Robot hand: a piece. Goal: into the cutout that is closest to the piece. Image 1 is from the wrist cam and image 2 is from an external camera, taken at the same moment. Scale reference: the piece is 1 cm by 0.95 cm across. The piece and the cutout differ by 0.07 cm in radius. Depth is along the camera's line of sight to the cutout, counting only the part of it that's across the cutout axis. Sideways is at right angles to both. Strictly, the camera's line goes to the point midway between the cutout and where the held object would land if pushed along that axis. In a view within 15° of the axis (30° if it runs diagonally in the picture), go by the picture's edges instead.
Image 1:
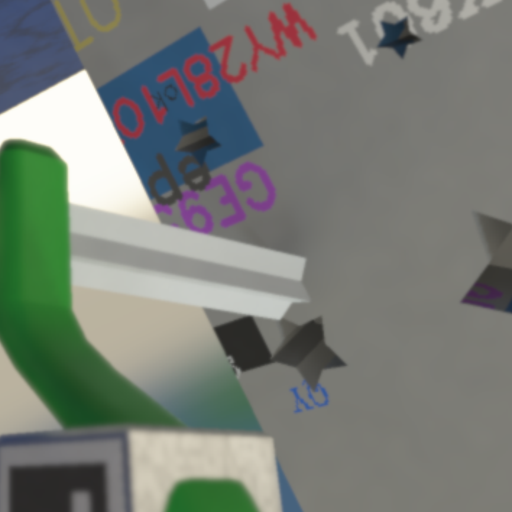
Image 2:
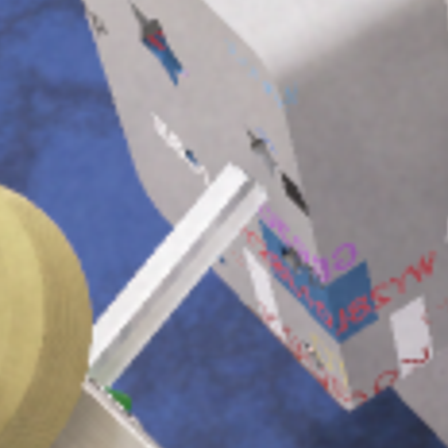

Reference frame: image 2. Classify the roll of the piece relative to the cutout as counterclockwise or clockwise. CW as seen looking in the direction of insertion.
Clockwise
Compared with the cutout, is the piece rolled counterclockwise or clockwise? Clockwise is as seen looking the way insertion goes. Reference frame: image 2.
Clockwise
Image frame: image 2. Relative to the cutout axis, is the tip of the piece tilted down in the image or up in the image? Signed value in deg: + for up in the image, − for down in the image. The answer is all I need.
18
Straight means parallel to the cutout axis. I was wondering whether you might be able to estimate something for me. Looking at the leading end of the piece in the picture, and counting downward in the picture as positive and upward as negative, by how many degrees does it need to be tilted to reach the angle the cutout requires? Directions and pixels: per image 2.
+18°
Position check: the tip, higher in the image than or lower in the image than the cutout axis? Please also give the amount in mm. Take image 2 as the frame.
Lower, 3 mm
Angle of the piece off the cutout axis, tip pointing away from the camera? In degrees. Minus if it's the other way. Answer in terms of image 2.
-21
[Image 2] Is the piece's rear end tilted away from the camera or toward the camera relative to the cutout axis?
Away
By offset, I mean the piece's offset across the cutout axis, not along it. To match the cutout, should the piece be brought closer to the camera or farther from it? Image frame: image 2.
Closer
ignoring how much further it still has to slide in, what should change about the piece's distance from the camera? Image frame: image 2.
make it closer
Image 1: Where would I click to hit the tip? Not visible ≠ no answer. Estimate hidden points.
(287, 284)
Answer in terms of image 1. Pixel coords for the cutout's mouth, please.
(304, 349)
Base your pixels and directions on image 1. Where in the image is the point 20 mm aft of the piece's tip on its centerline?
(198, 265)
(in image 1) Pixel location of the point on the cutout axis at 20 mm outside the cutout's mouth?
(248, 407)
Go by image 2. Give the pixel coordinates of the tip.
(251, 178)
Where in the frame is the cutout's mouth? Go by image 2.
(263, 152)
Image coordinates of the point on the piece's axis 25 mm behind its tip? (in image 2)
(172, 274)
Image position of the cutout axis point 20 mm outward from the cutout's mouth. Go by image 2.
(177, 204)
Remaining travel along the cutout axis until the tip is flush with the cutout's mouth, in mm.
2 mm
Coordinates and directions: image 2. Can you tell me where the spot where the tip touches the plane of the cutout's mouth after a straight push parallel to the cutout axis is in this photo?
(260, 173)
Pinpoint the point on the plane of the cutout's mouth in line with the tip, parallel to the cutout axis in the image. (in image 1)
(292, 279)
